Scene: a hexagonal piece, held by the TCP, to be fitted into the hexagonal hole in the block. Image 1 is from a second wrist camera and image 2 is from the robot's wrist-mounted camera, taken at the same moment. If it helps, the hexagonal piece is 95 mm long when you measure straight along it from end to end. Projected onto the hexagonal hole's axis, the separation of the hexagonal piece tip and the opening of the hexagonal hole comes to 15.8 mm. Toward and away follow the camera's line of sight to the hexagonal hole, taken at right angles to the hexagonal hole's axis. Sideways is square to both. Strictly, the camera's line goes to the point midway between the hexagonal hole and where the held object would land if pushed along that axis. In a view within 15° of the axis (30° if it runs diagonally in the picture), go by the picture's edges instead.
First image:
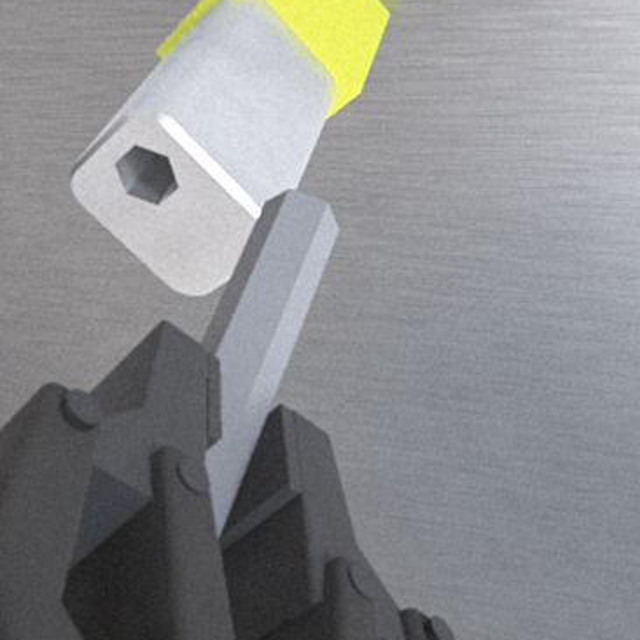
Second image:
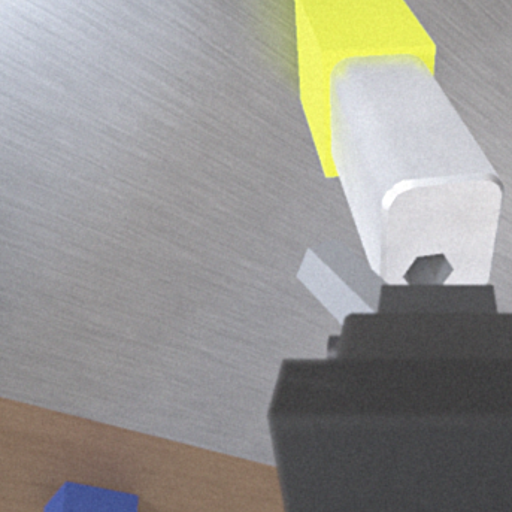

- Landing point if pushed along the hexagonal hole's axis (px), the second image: [312, 223]
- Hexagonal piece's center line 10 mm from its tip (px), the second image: [345, 285]
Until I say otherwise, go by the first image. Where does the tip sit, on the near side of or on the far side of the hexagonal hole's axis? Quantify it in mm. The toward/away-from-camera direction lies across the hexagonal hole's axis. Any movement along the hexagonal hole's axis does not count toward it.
22.0 mm to the near side
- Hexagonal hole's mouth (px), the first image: [146, 175]
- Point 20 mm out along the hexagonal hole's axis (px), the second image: [450, 323]
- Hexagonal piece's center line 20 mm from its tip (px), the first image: [265, 302]
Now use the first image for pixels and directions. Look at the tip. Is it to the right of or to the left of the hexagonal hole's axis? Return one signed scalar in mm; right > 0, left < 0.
29.5
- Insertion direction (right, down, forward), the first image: [0.29, -0.62, 0.72]
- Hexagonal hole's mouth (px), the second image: [428, 273]
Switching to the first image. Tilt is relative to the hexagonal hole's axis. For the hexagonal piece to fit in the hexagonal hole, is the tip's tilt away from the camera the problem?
No
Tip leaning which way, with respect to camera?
Toward the camera.
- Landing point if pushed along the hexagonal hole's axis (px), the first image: [320, 168]
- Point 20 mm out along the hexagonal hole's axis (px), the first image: [109, 228]
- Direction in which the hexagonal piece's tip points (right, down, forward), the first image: [0.37, -0.81, 0.46]
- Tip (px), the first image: [303, 212]
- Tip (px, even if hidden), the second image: [323, 264]
